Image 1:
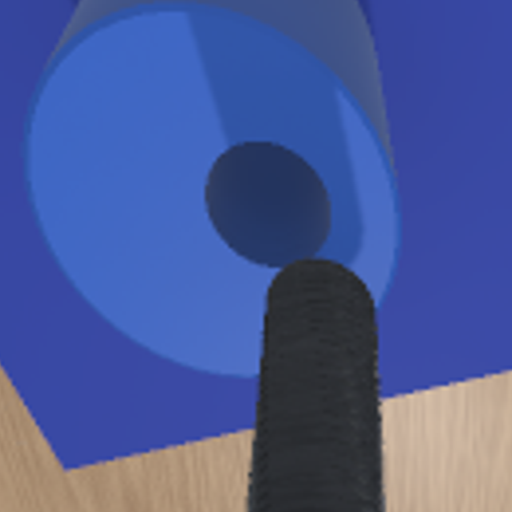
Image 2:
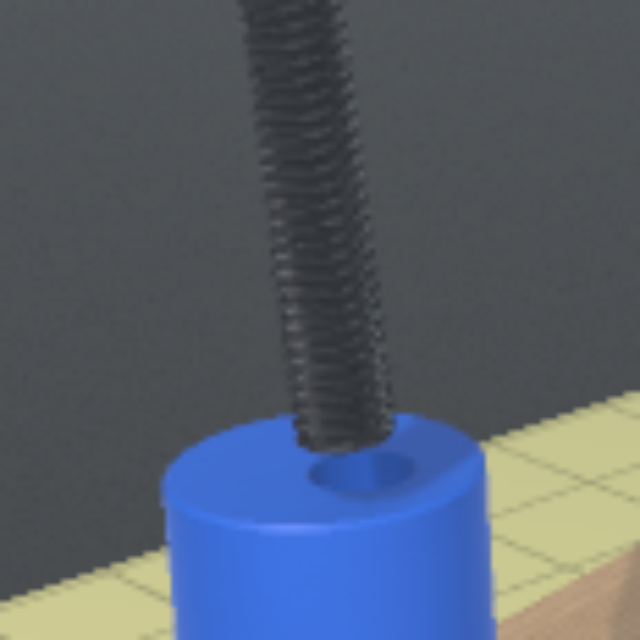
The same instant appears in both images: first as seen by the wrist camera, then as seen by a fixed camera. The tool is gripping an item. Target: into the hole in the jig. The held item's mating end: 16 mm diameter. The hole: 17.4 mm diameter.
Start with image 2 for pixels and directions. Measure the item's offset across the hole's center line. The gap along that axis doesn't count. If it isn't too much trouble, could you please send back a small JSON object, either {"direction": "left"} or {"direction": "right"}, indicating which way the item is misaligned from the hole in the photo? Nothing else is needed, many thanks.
{"direction": "left"}

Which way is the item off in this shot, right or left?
It's off to the left.

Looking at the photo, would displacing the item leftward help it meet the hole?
No

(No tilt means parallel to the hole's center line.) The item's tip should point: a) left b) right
a

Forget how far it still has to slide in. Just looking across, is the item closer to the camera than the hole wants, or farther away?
closer
